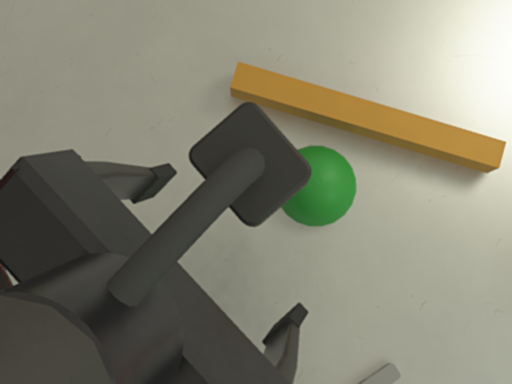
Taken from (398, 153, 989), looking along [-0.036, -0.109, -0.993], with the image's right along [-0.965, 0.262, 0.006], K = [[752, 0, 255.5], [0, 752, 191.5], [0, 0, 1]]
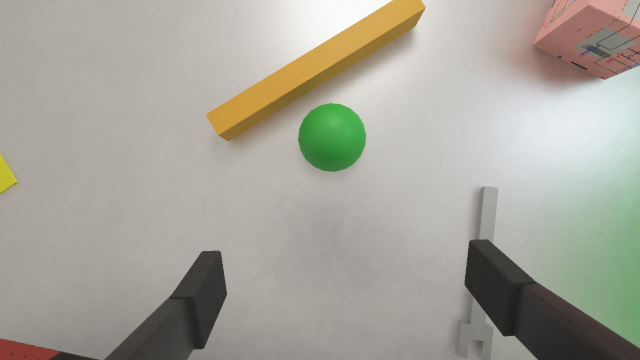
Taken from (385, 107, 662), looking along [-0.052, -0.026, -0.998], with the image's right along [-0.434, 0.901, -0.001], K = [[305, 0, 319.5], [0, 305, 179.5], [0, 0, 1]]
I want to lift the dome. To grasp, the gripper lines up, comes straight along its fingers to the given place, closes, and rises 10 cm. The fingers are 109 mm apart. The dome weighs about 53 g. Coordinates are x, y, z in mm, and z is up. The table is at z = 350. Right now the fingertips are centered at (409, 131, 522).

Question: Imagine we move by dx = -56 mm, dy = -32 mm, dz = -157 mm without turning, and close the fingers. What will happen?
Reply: It slips out as the fingers close.

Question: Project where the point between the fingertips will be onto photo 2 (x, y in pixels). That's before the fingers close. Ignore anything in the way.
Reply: (326, 164)

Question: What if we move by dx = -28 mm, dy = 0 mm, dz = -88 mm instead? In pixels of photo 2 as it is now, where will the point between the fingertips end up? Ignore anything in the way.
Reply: (351, 206)

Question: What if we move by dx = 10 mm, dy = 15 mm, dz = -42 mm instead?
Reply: (355, 279)
